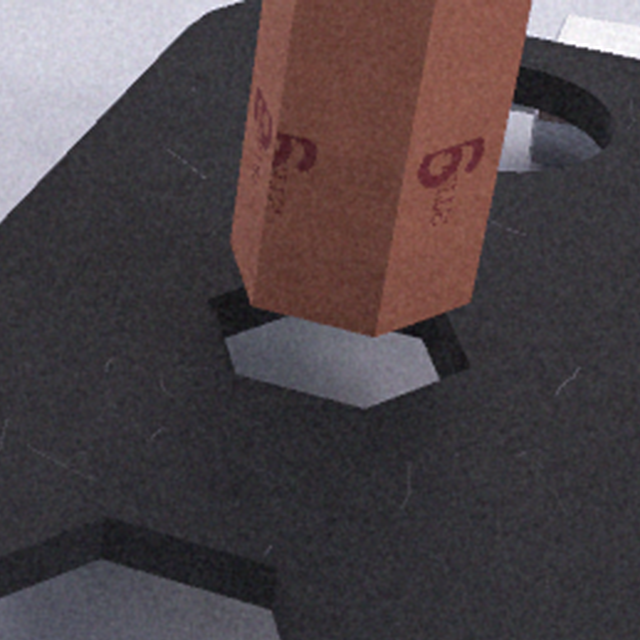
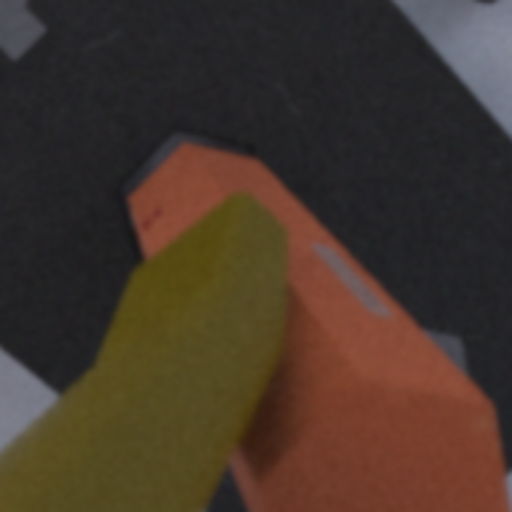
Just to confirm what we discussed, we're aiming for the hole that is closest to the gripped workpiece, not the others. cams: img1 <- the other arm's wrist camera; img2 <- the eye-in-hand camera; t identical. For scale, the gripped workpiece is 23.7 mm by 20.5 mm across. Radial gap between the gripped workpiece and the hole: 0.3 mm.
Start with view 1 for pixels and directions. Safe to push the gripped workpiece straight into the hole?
Yes. It's lined up and straight, so guide it straight in.

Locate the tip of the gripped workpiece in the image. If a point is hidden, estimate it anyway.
x=348, y=272

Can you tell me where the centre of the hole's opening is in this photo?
x=336, y=333

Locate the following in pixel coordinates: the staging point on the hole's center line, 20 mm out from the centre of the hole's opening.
x=367, y=142

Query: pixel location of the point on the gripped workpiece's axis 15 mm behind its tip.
x=372, y=126

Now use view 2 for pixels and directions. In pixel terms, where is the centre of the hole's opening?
x=197, y=205

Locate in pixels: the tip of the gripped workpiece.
x=203, y=215

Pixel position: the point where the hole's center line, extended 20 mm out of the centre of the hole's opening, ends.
x=220, y=242

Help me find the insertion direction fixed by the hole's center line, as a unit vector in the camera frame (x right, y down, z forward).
[-0.25, -0.29, 0.92]

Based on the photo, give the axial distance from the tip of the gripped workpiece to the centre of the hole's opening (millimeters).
6.6

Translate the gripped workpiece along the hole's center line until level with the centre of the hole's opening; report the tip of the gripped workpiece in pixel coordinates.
x=196, y=204

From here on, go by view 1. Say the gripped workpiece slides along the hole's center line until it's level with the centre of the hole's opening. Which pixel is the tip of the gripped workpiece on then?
x=338, y=332
